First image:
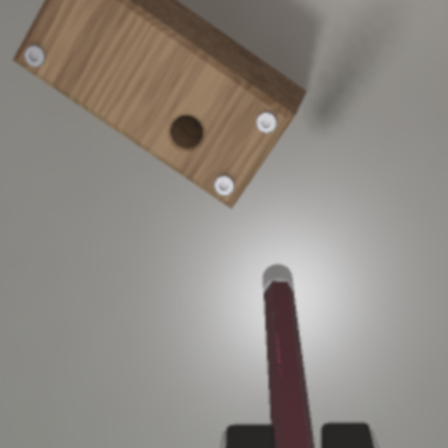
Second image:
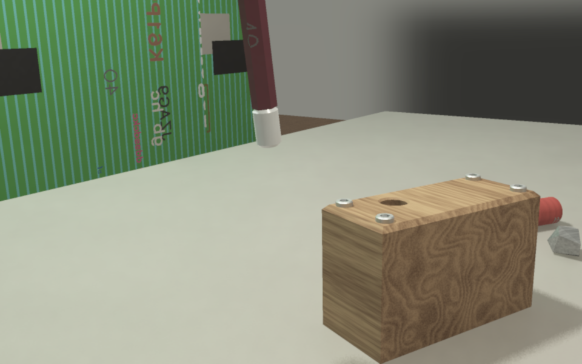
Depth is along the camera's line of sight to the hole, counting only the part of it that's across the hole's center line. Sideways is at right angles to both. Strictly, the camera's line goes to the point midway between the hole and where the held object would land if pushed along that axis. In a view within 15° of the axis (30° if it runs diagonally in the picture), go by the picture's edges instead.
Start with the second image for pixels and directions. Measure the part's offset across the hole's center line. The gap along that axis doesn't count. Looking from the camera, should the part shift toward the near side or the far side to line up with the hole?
Far side
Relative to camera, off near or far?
Near
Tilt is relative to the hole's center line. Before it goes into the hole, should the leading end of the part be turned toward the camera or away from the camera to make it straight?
toward
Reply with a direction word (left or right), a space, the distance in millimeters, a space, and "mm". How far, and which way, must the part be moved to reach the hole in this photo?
right 41.1 mm
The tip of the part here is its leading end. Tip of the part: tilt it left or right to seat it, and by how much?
Left by 4°
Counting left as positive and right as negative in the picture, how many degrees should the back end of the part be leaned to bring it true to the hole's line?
-4°
